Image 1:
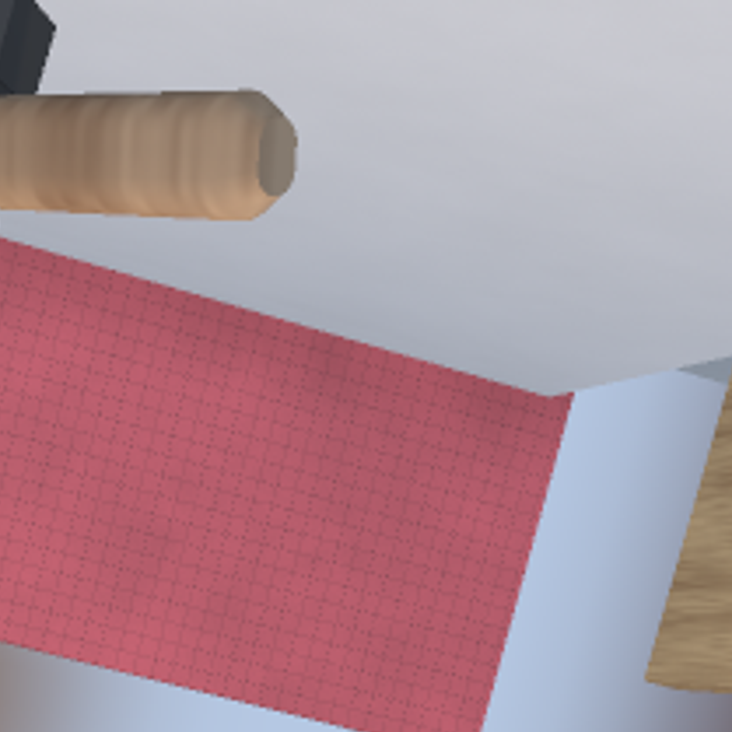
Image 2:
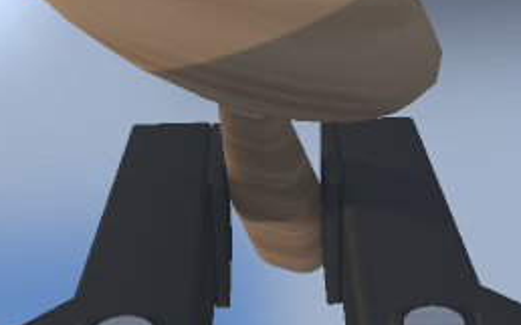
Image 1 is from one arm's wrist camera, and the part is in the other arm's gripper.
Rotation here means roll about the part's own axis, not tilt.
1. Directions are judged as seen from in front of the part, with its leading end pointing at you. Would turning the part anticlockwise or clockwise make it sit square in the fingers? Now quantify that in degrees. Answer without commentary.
18.4 degrees clockwise
